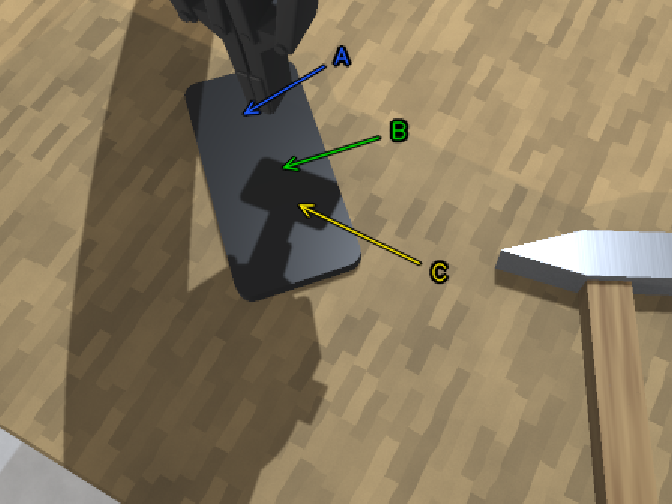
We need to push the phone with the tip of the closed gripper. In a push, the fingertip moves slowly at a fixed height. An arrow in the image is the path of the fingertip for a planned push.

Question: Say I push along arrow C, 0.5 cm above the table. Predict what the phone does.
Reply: It slides, and turns clockwise by about 20° (seen from above).

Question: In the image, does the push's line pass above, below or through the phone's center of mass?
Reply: Below it

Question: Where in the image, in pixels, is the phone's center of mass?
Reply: (269, 171)

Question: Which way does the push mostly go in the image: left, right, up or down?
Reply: left
